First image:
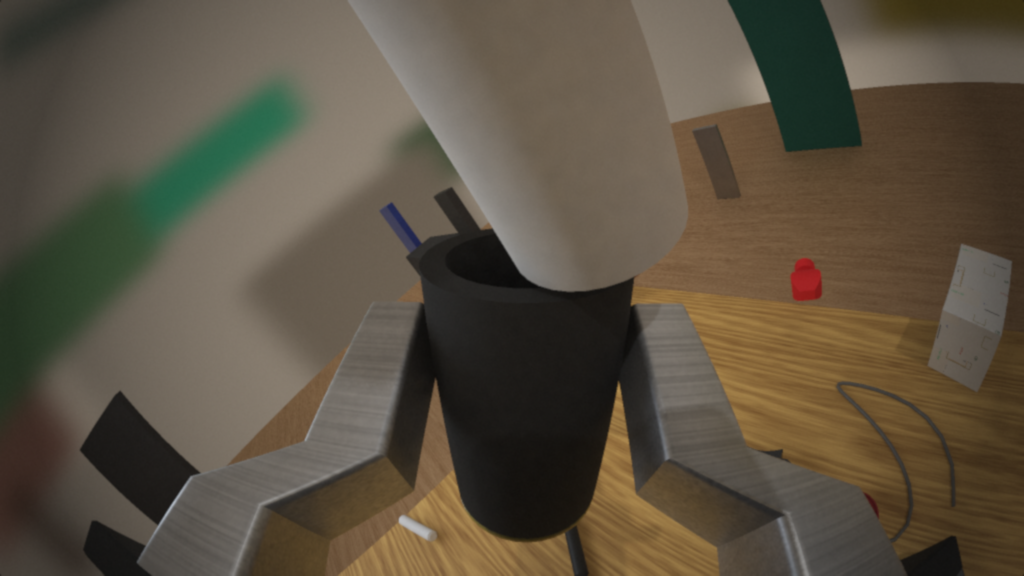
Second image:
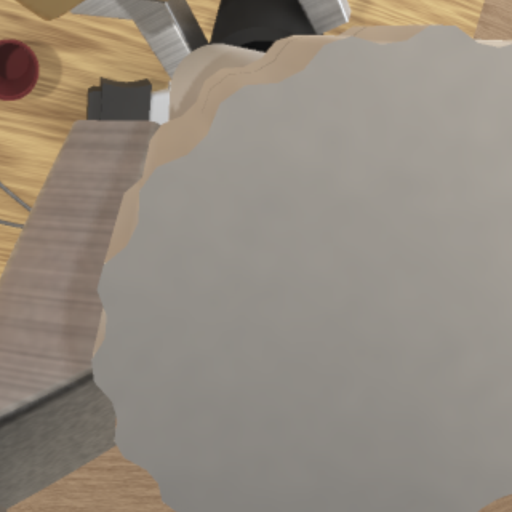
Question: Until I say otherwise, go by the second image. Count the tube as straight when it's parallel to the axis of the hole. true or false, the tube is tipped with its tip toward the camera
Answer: false

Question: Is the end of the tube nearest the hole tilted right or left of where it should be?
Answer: left

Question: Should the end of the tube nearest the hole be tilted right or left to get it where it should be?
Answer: right

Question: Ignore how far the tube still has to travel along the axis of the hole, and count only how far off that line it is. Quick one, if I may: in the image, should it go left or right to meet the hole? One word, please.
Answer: right

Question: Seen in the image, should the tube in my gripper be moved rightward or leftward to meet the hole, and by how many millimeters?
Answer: Rightward, 10 mm
